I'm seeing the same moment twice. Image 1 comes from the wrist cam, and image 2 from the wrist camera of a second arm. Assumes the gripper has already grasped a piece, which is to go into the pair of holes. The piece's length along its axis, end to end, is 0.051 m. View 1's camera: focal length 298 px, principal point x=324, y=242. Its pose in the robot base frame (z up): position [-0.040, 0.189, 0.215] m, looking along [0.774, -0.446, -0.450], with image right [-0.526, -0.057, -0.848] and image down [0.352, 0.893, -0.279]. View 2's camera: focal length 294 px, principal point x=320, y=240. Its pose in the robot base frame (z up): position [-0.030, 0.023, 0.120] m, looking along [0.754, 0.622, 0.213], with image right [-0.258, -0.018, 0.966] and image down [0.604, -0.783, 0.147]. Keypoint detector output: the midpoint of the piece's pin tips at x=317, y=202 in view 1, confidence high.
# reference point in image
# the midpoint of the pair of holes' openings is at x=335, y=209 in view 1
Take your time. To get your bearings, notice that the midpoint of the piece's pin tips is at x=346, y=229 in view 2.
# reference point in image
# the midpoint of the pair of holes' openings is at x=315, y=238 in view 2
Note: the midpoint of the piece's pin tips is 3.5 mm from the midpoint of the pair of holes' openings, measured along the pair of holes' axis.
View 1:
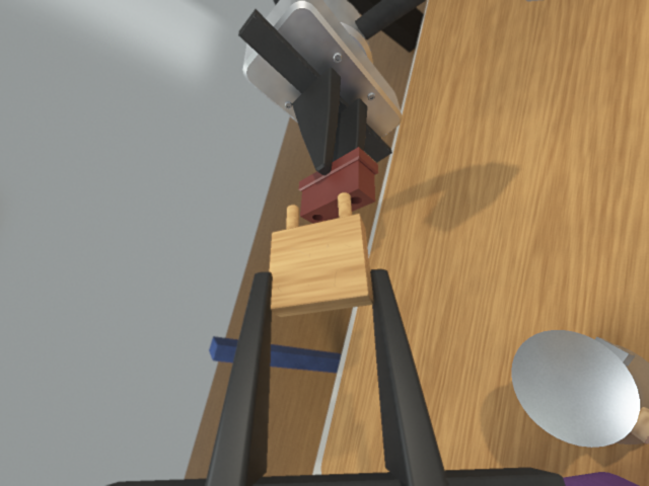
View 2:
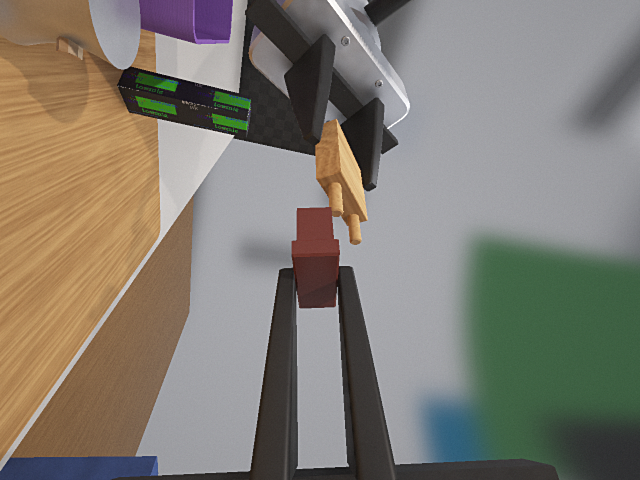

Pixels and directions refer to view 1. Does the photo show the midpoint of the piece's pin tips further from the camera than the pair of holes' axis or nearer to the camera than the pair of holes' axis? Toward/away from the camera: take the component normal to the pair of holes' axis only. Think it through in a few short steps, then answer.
View 1: tip at x=317, y=202, pair of holes at x=335, y=209
View 2: tip at x=346, y=229, pair of holes at x=315, y=238
Let g be the gap along the axis, d the offset away from view 1's camera, and s the offset to the right in view 1
s ≈ -9.0 mm
In view 1 it looks -3.3 mm out along the axis: 0.84 g + 0.54 d + 0.02 s = -3.3
In view 2 it looks 3.6 mm out along the axis: 0.78 g - 0.43 d + 0.45 s = 3.6
Solving: g = 3.6 mm, d = -11.3 mm
Final answer: Nearer
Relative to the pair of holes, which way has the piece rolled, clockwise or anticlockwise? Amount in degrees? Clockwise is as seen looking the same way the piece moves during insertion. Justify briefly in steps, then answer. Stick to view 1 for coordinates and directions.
Across its tip, its midline runs from x=287, y=209 to x=349, y=194
Matched to the pair of holes, that would run from x=295, y=215 to x=343, y=186
So it's rolled about 24° clockwise
Final answer: Clockwise, 24°
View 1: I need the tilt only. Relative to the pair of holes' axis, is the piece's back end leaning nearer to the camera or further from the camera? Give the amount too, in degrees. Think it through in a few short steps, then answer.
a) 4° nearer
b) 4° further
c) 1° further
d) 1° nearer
If it were straight, the piece would be seen about 56° from end-on
It's seen about 52° from end-on
Its back end leans 56 - 52 = 4° nearer to the camera, so its tip points further from the camera
Final answer: a
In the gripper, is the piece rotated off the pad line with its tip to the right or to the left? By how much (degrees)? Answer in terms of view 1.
0°
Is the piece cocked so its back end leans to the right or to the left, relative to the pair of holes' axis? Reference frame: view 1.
Right
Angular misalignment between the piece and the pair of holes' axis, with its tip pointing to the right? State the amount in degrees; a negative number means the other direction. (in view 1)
-4
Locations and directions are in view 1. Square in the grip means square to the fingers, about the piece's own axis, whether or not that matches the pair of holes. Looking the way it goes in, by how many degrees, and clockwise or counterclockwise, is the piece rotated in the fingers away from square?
It's rotated 19° counterclockwise away from square.
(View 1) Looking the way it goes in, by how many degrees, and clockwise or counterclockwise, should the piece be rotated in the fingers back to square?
It should be rotated 19° clockwise back to square.
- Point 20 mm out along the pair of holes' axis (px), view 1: x=334, y=244
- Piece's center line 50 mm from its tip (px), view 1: x=320, y=303
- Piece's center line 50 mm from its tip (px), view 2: x=340, y=152
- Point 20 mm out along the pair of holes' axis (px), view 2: x=314, y=206
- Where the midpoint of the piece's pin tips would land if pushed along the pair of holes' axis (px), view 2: x=347, y=235
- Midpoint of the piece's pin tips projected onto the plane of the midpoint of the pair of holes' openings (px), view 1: x=318, y=195
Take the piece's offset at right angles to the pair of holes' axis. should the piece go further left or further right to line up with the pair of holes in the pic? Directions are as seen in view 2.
further left
